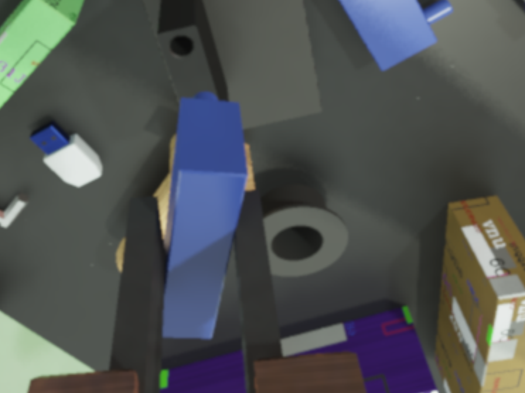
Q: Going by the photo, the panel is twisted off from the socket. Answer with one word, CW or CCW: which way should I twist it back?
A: CCW
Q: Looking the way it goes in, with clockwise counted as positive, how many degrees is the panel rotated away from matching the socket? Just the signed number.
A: +22
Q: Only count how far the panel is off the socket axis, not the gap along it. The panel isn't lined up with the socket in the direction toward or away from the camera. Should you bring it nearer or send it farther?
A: Farther
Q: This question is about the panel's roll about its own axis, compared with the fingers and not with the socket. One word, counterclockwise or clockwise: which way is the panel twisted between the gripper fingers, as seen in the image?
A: clockwise
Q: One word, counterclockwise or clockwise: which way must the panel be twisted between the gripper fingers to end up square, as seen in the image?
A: counterclockwise
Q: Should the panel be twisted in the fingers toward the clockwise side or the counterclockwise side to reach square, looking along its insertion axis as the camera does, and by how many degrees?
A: the counterclockwise side, 10 degrees
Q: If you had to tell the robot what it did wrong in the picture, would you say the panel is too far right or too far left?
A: I'd say it's too far left.
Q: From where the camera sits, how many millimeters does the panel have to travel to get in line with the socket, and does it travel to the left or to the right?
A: 1 mm, to the right
